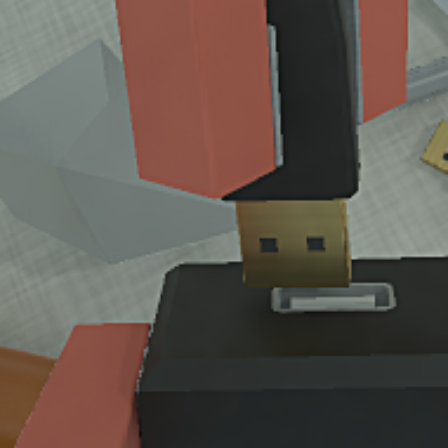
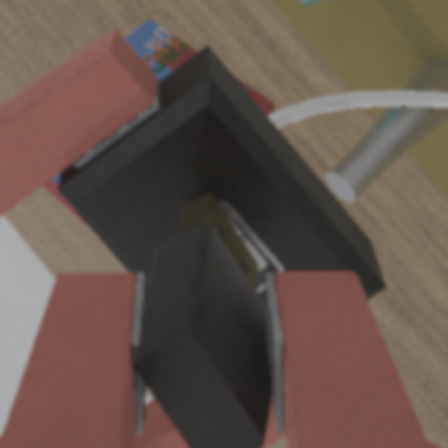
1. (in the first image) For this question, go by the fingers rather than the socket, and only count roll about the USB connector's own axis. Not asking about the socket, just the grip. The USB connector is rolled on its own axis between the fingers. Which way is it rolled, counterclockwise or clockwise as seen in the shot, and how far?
Counterclockwise, 31°
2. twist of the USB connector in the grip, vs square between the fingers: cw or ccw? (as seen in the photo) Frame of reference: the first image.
ccw
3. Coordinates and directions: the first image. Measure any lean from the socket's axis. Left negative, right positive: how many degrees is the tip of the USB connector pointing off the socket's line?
2°
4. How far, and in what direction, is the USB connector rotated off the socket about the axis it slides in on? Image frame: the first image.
6 degrees clockwise
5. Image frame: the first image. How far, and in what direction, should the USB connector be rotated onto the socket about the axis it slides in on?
6 degrees counterclockwise
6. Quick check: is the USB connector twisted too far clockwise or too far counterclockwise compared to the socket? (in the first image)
clockwise
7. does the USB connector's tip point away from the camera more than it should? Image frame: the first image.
yes
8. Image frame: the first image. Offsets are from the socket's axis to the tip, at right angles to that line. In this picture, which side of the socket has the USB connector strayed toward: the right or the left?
It has strayed toward the left.
